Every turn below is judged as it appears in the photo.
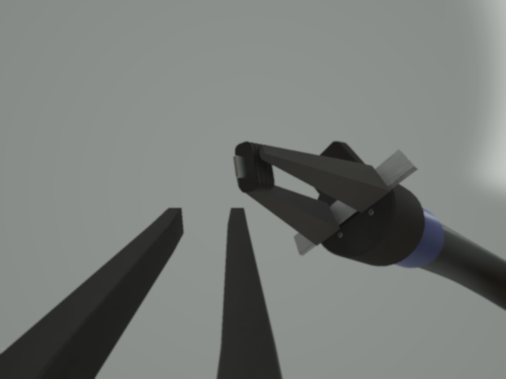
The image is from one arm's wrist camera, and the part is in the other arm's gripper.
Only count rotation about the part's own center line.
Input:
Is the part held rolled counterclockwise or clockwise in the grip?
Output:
Clockwise
